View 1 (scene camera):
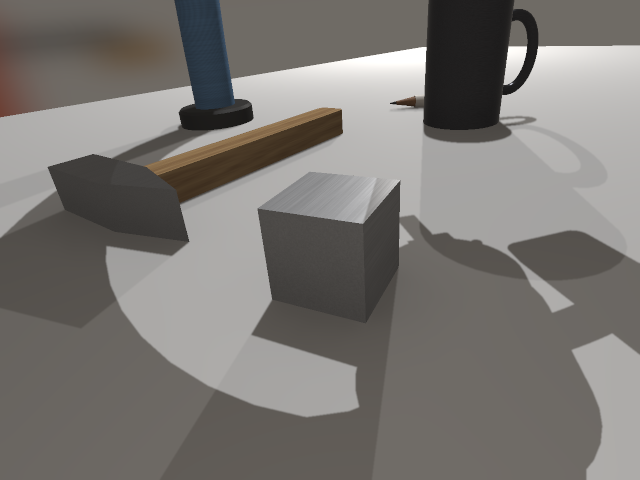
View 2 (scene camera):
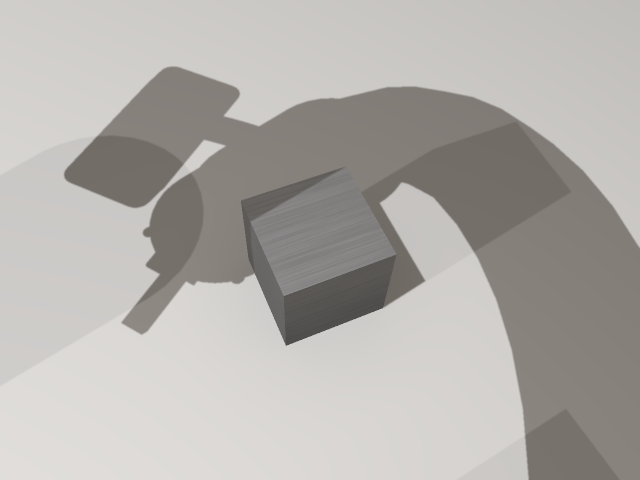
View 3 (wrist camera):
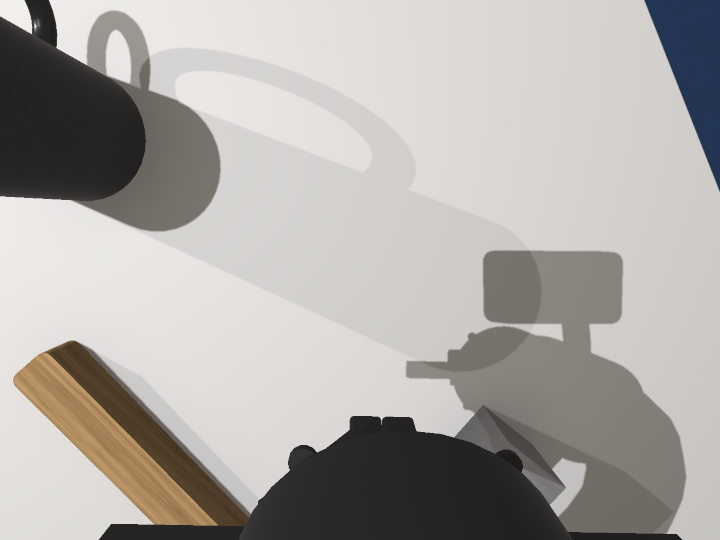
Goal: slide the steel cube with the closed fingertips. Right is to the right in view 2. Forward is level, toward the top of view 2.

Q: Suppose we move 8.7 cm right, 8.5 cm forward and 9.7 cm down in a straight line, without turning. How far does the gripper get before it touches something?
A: All the way
